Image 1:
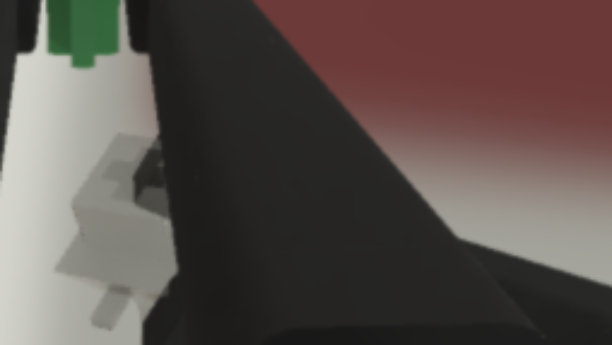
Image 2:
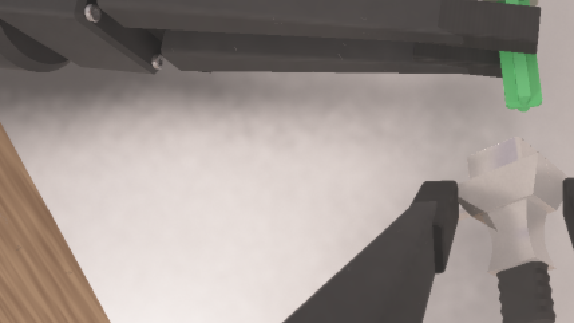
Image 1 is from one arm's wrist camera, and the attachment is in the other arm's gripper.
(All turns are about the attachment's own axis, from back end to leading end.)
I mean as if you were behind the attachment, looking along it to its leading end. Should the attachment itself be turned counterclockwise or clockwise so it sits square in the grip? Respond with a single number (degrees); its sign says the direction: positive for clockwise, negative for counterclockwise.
+30

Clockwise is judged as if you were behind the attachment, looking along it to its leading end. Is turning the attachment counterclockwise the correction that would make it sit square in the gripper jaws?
No

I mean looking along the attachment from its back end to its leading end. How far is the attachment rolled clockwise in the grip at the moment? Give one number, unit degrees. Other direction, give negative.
-30
